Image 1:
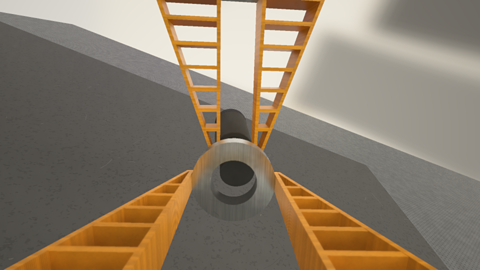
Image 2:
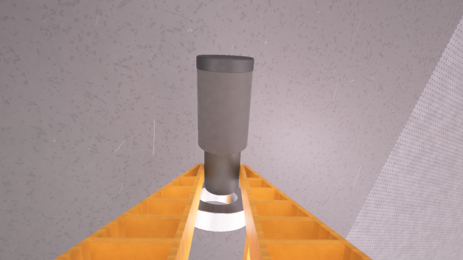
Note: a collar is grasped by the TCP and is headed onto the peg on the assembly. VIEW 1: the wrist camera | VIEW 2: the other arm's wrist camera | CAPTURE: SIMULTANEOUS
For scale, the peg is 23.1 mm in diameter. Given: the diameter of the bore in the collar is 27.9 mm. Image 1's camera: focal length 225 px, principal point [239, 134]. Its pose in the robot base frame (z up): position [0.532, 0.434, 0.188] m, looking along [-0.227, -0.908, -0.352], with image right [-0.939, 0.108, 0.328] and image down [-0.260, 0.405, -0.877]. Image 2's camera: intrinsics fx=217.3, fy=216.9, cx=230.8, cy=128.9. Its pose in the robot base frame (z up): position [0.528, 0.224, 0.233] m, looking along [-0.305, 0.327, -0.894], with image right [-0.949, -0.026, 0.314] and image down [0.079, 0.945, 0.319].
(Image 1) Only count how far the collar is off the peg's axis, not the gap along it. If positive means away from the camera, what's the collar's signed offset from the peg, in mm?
-3 mm
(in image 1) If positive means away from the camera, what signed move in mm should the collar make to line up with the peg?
+3 mm
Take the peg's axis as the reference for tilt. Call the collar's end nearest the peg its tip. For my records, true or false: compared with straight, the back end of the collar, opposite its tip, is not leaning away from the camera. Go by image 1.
True
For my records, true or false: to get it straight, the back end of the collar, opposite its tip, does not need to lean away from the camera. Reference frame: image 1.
False
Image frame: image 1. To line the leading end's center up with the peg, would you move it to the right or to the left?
right
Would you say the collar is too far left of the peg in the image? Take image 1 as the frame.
Yes
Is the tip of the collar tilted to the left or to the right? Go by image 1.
The tip is tilted to the right.
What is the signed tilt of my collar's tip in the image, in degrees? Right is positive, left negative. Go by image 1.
3°
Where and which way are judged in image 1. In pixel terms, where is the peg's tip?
[237, 172]
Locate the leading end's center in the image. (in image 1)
[233, 176]
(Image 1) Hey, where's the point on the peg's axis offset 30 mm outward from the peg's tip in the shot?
[241, 205]
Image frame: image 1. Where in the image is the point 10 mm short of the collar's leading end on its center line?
[233, 182]
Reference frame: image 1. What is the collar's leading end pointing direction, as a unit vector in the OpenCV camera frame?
[-0.02, -0.19, 0.98]
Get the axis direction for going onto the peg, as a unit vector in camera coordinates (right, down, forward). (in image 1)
[-0.09, -0.45, 0.89]
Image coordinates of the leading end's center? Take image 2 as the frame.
[217, 195]
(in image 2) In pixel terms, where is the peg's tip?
[221, 184]
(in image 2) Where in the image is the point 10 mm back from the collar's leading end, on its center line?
[215, 209]
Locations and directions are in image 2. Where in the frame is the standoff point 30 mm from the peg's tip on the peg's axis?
[220, 218]
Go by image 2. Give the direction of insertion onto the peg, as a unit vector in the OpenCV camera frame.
[0.04, -0.93, -0.37]
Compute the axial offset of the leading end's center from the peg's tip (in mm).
7
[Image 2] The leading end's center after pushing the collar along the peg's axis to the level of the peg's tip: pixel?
[217, 186]
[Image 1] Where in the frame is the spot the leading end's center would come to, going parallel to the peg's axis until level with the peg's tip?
[233, 169]
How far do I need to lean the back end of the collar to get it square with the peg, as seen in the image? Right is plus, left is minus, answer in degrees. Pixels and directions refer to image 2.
5°
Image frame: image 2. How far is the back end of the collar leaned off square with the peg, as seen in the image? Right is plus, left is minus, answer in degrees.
-5°
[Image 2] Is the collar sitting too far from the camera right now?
No
